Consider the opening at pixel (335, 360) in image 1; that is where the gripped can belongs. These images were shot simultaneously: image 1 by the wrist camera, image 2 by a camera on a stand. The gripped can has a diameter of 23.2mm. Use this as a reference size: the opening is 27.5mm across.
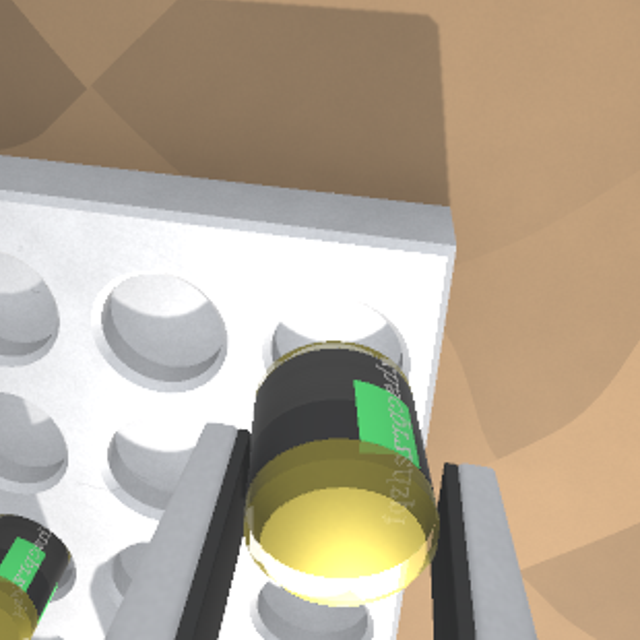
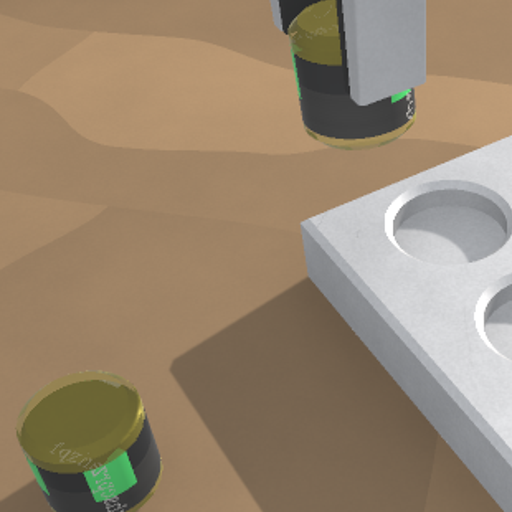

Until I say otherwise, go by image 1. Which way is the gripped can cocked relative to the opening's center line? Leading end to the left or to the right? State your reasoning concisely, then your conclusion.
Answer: Leading end at (333, 396)
20 mm back along its center line: (340, 515)
If it were straight, that would be at (318, 509)
The difference has a component of 23.1 px to the right
At about 8.37 px/mm, that's 23.1 / 8.37 = 2.8 mm
Its tail end leans asin(2.8 / 20) = 8° that way, so its leading end points to the left
Final answer: Left

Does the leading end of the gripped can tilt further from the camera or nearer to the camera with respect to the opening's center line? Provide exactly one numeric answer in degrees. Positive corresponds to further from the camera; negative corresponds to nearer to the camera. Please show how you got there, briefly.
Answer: Leading end at (333, 396)
20 mm back along its center line: (340, 515)
If it were straight, that would be at (318, 509)
The difference has a component of 3.3 px further from the camera
At about 6.26 px/mm, that's 3.3 / 6.26 = 0.5 mm
Its tail end leans asin(0.5 / 20) = 1° that way, so its leading end points nearer to the camera
Final answer: -1

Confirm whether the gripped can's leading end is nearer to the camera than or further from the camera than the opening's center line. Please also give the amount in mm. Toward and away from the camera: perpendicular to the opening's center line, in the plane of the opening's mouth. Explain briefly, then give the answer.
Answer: Image 1: leading end at (333, 396), opening at (335, 360)
Image 2: leading end at (361, 127), opening at (449, 220)
Let g be the gap along the axis, d the offset away from image 1's camera, and s the offset to the right in image 1
s ≈ 0.5 mm
In image 1 it looks 5.0 mm out along the axis: 0.61 g + 0.79 d = 5.0
In image 2 it looks -17.9 mm across the axis (right is positive): 0.86 d - 0.5 s = -17.9
Solving: g = 34.8 mm, d = -20.5 mm
Final answer: Nearer, 20.5 mm
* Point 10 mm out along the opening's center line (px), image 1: (330, 393)
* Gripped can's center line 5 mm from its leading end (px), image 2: (358, 105)
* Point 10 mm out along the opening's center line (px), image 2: (448, 188)
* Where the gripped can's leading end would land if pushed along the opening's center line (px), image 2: (372, 250)
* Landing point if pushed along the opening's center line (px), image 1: (349, 275)

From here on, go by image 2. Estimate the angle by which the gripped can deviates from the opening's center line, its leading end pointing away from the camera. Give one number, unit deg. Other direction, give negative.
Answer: -8

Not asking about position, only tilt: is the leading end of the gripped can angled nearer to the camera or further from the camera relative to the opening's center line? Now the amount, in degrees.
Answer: Nearer, 8°
